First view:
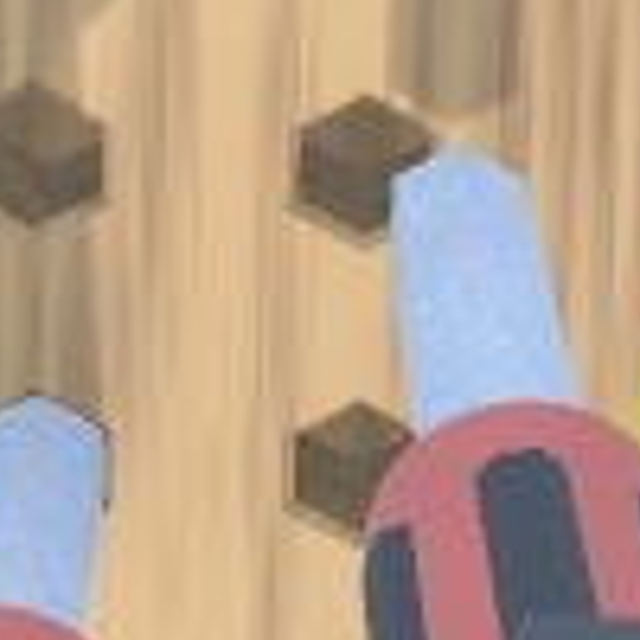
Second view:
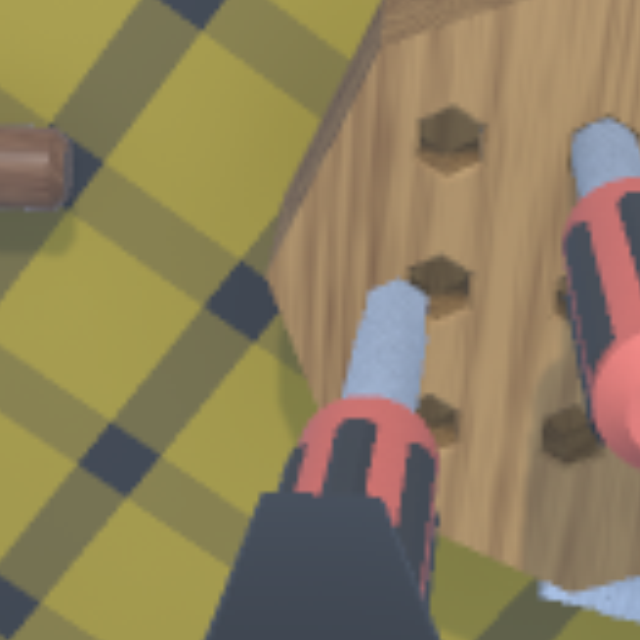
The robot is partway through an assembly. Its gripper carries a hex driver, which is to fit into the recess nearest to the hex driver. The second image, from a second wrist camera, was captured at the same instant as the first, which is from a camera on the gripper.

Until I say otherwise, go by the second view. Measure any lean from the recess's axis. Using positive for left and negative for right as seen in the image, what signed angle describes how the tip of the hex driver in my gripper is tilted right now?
-4°

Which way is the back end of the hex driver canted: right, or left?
It's canted left.

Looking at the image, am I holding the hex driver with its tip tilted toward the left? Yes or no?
No

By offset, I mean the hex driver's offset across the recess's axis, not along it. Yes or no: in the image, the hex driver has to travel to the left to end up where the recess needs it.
No

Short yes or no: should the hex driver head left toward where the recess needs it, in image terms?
No

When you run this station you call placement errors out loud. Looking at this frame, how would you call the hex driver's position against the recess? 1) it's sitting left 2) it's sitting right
1
